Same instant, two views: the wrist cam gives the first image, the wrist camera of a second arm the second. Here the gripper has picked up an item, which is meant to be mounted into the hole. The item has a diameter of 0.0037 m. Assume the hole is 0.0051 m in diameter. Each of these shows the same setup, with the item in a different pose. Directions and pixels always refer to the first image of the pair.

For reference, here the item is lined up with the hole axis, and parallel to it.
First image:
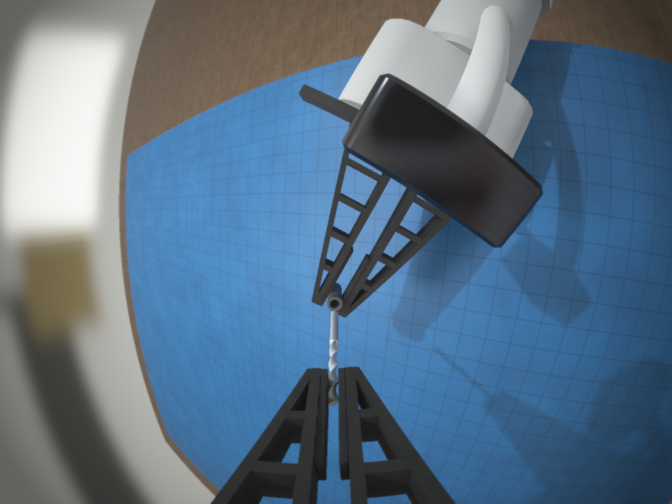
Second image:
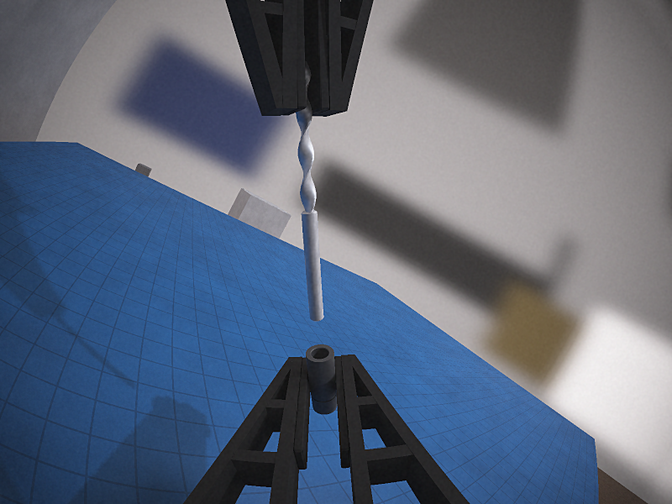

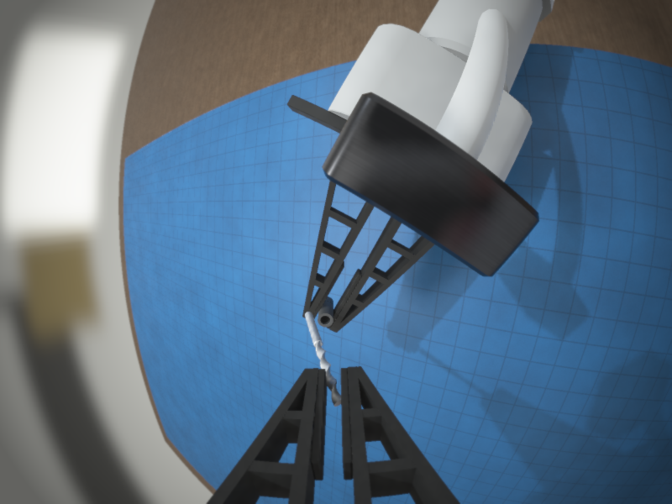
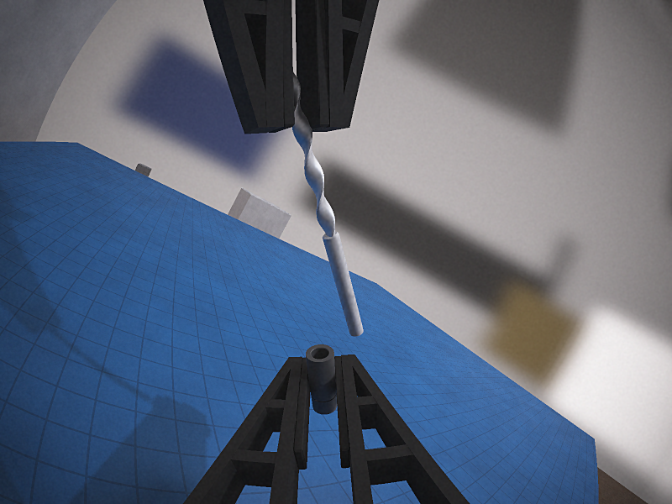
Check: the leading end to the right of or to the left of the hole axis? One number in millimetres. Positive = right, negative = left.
-8.8
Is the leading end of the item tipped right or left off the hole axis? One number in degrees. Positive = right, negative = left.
-13
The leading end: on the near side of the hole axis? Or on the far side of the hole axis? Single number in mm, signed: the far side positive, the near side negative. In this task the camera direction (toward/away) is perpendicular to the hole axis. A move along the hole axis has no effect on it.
-5.9
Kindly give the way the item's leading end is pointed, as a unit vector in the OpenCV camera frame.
[-0.23, -0.22, 0.95]
